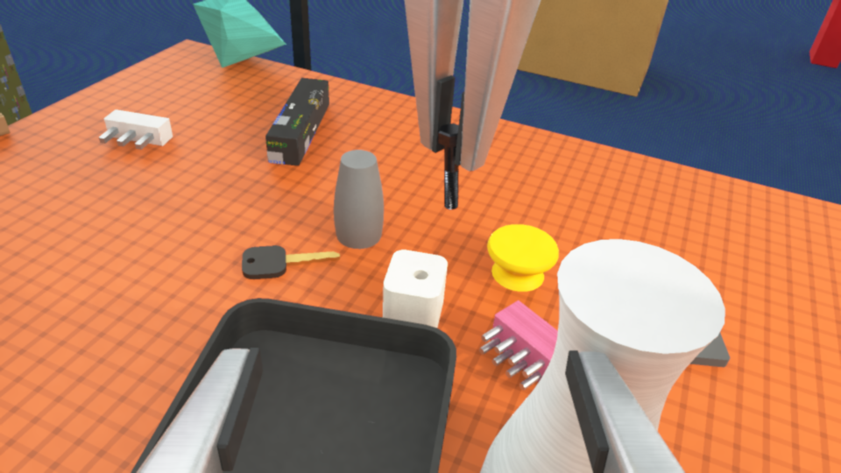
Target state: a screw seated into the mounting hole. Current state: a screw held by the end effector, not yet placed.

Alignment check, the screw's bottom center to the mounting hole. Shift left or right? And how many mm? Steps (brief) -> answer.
Bottom at [451, 206], mounting hole at [420, 273]
Gap along the axis ≈ 34.9 mm
Pushed straight in, it lands at [444, 268]
Its miss has a component of 23.1 px right
Scale that way ≈ 2.23 px/mm
Offset = 23.1 / 2.23 = 10.4 mm
=> 10.4 mm left

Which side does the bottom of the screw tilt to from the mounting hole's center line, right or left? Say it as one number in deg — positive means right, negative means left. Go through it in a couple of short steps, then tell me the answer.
Bottom at [451, 206]
30 mm back along its center line: [451, 142]
If it were straight, that would be at [458, 143]
The difference has a component of 6.4 px left
At about 2.58 px/mm, that's 6.4 / 2.58 = 2.5 mm
Its rear end leans asin(2.5 / 30) = 5° that way, so its bottom points right
=> 5

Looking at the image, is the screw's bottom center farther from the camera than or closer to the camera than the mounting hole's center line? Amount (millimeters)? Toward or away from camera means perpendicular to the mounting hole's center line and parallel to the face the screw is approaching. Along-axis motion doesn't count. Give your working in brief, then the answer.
Bottom at [451, 206], mounting hole at [420, 273]
Gap along the axis ≈ 34.9 mm
Pushed straight in, it lands at [444, 268]
Its miss has a component of 6.8 px farther from the camera
Scale that way ≈ 1.48 px/mm
Offset = 6.8 / 1.48 = 4.6 mm
=> 4.6 mm farther

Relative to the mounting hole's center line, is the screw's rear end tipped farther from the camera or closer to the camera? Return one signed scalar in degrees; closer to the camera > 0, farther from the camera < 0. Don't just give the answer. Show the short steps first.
Bottom at [451, 206]
30 mm back along its center line: [451, 142]
If it were straight, that would be at [458, 143]
The difference has a component of 0.5 px farther from the camera
At about 1.3 px/mm, that's 0.5 / 1.3 = 0.4 mm
Its rear end leans asin(0.4 / 30) = 1° that way, so its bottom points closer to the camera
=> -1

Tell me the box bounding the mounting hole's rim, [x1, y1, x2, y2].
[413, 268, 428, 278]

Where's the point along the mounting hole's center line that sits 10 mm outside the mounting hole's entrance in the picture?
[422, 256]

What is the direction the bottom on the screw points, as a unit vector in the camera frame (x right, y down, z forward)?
[0.02, 0.80, 0.61]

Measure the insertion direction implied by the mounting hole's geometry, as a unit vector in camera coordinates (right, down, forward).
[-0.06, 0.78, 0.62]

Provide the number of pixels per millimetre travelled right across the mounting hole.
2.2

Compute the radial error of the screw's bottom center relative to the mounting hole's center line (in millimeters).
11.3
